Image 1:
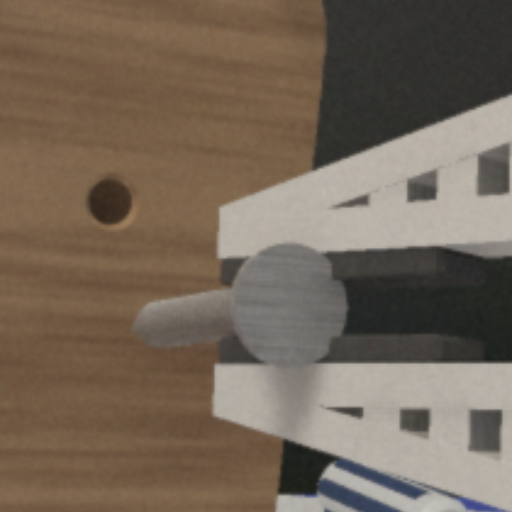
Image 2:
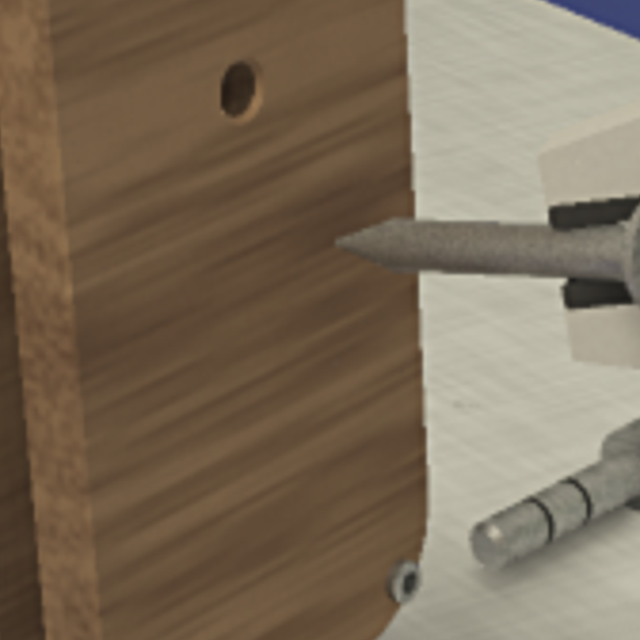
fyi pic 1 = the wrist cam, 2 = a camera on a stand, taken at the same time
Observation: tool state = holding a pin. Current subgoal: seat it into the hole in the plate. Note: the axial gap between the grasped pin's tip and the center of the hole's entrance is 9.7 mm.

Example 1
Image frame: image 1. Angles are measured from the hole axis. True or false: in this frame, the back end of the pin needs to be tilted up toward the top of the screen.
False
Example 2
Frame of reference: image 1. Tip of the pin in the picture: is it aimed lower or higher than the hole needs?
lower
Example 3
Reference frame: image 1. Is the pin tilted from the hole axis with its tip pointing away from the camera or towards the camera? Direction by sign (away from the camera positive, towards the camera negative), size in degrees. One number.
+4
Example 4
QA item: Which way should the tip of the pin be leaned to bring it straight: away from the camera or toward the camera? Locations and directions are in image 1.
The tip should be leaned 4° toward the camera.
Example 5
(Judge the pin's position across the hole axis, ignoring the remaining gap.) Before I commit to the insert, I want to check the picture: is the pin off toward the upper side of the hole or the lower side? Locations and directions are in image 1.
It's off toward the lower side in the picture.
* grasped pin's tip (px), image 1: [134, 328]
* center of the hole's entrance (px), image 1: [112, 202]
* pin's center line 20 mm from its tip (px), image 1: [214, 316]
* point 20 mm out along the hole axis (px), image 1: [190, 212]
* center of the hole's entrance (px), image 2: [242, 90]
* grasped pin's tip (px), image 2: [337, 243]
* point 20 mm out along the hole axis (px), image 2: [430, 127]
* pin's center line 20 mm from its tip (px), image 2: [520, 249]
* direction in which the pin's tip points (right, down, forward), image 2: [-0.75, -0.05, 0.66]
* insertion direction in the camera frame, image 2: [-0.79, -0.20, 0.57]
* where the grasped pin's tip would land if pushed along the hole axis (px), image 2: [249, 223]
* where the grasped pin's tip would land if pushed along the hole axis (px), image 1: [100, 316]
